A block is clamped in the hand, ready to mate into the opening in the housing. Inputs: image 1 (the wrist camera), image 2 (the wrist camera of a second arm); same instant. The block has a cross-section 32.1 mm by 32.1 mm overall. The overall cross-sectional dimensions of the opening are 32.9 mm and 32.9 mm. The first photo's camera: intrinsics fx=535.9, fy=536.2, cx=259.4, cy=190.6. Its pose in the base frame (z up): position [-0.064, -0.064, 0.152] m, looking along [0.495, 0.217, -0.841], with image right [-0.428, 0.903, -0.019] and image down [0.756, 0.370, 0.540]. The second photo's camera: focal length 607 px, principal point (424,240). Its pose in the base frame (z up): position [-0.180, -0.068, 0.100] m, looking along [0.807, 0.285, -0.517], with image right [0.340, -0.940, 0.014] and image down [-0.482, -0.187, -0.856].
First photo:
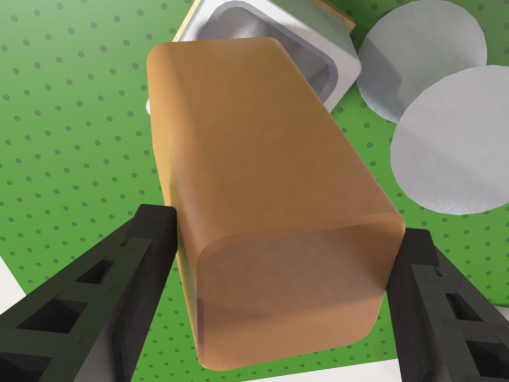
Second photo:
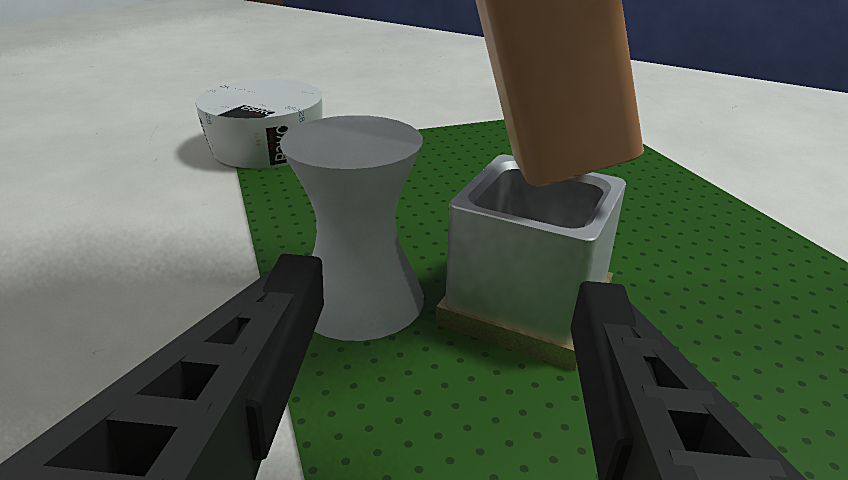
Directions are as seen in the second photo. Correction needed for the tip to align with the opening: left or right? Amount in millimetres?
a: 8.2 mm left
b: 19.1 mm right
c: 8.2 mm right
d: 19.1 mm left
a
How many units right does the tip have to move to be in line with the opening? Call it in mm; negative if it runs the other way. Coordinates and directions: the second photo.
-8.2
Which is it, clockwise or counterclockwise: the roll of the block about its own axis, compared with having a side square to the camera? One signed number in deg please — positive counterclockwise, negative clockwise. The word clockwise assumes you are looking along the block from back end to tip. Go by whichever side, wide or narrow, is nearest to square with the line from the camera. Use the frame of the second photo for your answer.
11
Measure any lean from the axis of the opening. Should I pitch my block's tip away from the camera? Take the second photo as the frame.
Yes.
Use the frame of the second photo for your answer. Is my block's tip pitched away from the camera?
No.
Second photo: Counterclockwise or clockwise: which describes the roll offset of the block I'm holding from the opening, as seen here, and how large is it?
Counterclockwise, 30°.
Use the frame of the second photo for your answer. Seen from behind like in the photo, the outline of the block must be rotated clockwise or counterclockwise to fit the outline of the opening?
clockwise
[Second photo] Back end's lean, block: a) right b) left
b
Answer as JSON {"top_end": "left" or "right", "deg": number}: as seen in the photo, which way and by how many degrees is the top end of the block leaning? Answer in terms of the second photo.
{"top_end": "left", "deg": 18}
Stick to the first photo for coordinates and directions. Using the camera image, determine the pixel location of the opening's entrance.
(251,89)
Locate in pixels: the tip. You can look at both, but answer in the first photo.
(216,100)
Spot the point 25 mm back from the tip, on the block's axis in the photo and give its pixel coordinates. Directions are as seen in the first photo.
(240,160)
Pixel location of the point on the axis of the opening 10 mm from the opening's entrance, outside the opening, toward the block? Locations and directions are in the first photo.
(249,104)
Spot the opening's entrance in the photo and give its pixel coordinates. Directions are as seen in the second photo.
(541,191)
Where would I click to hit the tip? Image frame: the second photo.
(574,156)
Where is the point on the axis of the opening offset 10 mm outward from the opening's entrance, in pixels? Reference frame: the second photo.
(544,160)
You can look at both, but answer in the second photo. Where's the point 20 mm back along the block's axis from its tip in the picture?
(561,90)
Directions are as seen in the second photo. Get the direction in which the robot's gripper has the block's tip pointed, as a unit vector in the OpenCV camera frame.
[0.28, 0.87, 0.41]
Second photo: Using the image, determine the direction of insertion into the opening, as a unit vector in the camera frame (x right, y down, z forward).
[-0.01, 0.86, 0.52]
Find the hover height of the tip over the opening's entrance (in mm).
11.7
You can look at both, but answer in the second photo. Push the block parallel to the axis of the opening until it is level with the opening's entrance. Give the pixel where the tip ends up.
(568,192)
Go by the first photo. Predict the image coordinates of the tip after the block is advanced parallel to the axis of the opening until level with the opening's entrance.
(220,82)
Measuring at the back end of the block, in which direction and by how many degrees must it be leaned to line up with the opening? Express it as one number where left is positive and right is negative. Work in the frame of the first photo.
+18°
